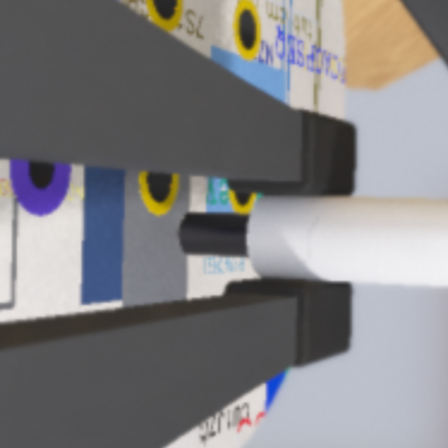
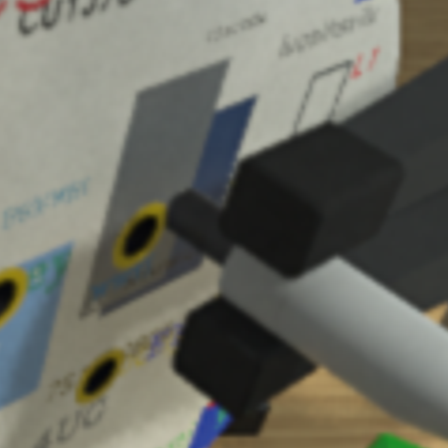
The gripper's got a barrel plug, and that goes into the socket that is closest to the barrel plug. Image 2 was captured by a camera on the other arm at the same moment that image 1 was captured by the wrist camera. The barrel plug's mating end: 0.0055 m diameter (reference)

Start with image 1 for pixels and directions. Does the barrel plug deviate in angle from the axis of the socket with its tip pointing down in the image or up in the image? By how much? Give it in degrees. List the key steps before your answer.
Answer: Tip at [184, 233]
30 mm back along its center line: [416, 241]
If it were straight, that would be at [416, 241]
The difference has a component of 0.0 px down in the image
At about 8.62 px/mm, that's 0.0 / 8.62 = 0.0 mm
Its rear end leans asin(0.0 / 30) = 0° that way
=> 0°
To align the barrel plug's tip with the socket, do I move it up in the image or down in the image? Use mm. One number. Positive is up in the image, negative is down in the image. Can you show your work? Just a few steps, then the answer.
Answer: Tip at [184, 233], socket at [159, 178]
Gap along the axis ≈ 3.6 mm
Pushed straight in, it lands at [158, 232]
Its miss has a component of 53.6 px down in the image
Scale that way ≈ 7.99 px/mm
Offset = 53.6 / 7.99 = 6.7 mm
=> +6.7
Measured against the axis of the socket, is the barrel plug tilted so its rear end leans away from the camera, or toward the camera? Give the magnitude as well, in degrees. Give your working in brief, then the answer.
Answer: Tip at [184, 233]
30 mm back along its center line: [416, 241]
If it were straight, that would be at [416, 241]
The difference has a component of 0.0 px toward the camera
At about 2.53 px/mm, that's 0.0 / 2.53 = 0.0 mm
Its rear end leans asin(0.0 / 30) = 0° that way
=> 0°
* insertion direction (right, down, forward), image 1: [-0.96, -0.03, 0.28]
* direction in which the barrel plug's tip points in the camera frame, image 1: [-0.96, -0.03, 0.28]
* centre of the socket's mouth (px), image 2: [139, 236]
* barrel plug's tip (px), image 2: [175, 205]
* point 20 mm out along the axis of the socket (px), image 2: [271, 331]
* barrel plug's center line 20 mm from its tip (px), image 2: [316, 303]
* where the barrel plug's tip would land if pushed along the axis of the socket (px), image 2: [152, 189]
